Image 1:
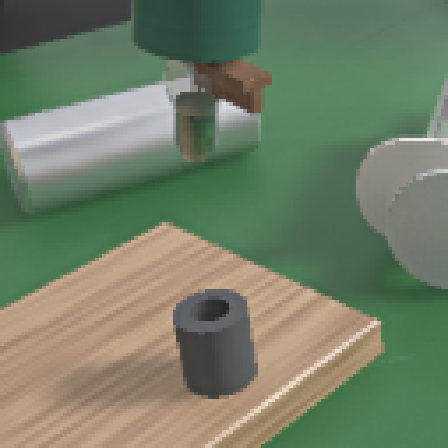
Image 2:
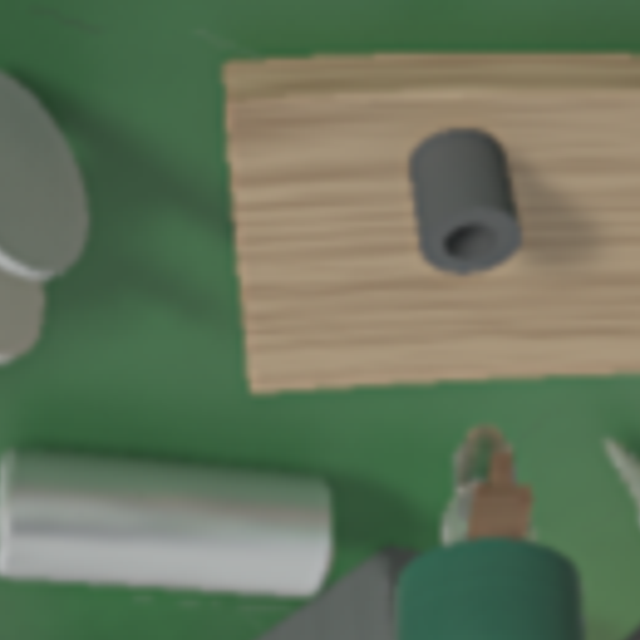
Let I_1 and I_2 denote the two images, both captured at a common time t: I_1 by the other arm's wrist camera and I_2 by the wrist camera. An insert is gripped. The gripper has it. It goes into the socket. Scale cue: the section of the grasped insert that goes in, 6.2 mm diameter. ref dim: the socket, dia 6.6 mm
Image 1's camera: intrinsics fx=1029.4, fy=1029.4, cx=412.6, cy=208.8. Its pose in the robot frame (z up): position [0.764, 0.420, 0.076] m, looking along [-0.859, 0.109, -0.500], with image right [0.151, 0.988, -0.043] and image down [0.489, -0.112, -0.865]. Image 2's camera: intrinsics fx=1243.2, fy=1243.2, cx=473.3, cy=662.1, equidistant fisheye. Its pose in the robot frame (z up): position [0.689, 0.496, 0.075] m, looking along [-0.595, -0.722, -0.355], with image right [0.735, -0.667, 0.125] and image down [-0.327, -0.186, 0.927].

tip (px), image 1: [195, 158]
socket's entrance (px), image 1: [210, 309]
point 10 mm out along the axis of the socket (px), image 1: [201, 258]
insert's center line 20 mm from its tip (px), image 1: [197, 33]
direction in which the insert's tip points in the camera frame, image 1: [-0.11, 0.87, 0.48]
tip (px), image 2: [484, 435]
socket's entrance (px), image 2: [470, 242]
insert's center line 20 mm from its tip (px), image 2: [490, 595]
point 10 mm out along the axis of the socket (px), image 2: [481, 307]
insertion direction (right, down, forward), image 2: [-0.12, -0.93, 0.35]
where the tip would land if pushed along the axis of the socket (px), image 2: [454, 241]
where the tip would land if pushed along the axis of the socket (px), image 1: [220, 304]
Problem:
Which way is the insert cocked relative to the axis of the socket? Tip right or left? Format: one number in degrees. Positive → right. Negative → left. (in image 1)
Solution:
-9
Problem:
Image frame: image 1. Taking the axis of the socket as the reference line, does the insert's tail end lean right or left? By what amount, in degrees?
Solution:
right, 9 deg
